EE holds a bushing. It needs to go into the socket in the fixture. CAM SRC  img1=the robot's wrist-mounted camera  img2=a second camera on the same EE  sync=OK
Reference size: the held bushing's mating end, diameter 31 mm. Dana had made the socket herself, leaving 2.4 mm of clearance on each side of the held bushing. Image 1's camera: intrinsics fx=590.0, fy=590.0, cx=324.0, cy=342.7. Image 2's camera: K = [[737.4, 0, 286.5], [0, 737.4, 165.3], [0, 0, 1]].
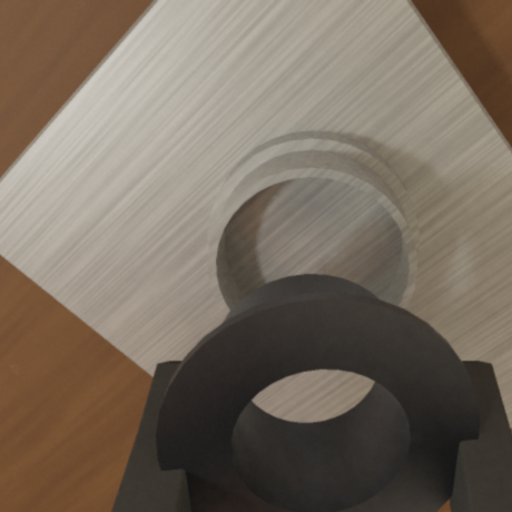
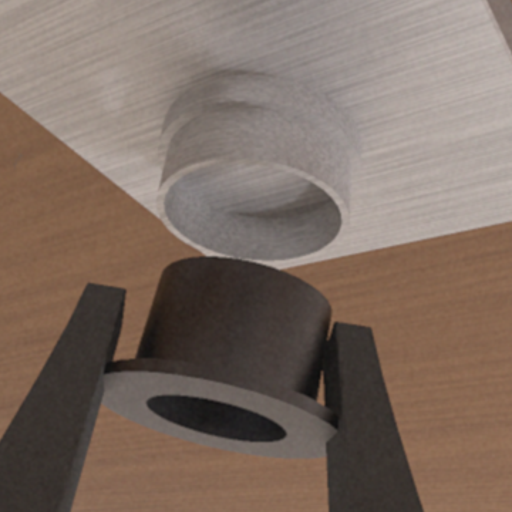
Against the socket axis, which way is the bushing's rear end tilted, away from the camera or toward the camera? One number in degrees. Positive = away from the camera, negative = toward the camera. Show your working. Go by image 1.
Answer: Leading end at (309, 363)
20 mm back along its center line: (320, 439)
If it were straight, that would be at (306, 447)
The difference has a component of 7.7 px toward the camera
At about 5.73 px/mm, that's 7.7 / 5.73 = 1.3 mm
Its rear end leans asin(1.3 / 20) = 4° that way, so its leading end points away from the camera
Final answer: -4

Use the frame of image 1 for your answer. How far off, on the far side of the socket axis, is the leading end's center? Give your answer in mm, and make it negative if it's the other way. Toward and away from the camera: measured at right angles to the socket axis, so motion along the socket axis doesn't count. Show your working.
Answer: Image 1: leading end at (309, 363), socket at (312, 273)
Image 2: leading end at (245, 298), socket at (252, 216)
Let g be the gap along the axis, d the offset away from image 1's camera, and s the offset to the right in image 1
s ≈ 0.1 mm
In image 1 it looks 14.5 mm out along the axis: 0.43 g + 0.9 d = 14.5
In image 2 it looks 14.4 mm out along the axis: 0.85 g - 0.52 d - 0.06 s = 14.4
Solving: g = 20.7 mm, d = 6.2 mm
Final answer: 6.2

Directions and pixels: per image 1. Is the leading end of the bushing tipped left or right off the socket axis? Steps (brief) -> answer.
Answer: Leading end at (309, 363)
20 mm back along its center line: (320, 439)
If it were straight, that would be at (306, 447)
The difference has a component of 14.3 px right
At about 7.56 px/mm, that's 14.3 / 7.56 = 1.9 mm
Its rear end leans asin(1.9 / 20) = 5° that way, so its leading end points left
Final answer: Left
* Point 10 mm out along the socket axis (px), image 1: (311, 298)
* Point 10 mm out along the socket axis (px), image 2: (246, 260)
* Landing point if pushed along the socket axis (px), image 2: (258, 200)
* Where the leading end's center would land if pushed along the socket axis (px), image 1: (311, 302)
